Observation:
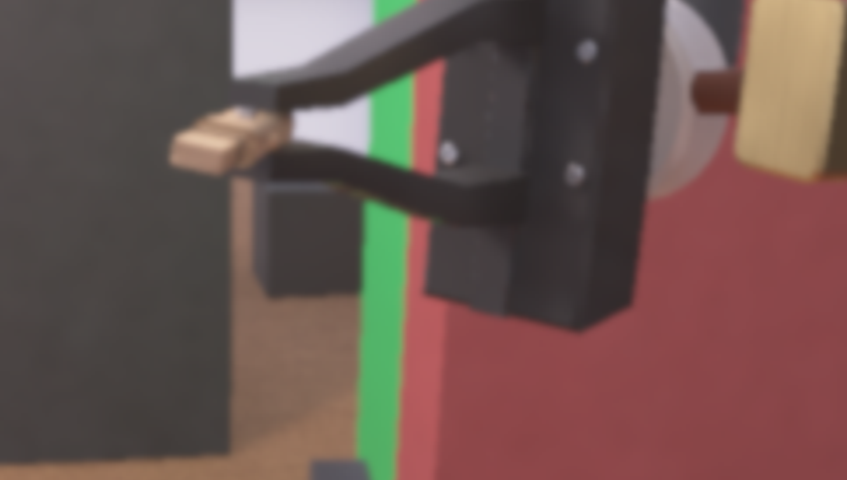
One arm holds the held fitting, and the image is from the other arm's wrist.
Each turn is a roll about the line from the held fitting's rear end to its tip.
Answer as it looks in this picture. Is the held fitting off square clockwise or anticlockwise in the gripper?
Clockwise
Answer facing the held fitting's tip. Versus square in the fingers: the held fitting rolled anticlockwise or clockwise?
Clockwise
